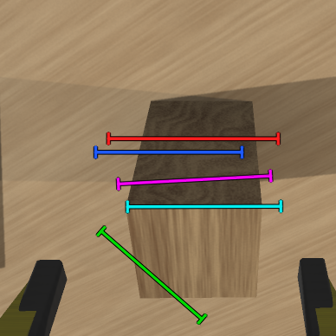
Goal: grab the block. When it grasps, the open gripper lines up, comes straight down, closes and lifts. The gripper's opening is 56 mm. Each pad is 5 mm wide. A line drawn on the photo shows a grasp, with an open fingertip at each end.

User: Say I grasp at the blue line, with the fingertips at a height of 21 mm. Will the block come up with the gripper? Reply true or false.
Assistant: false
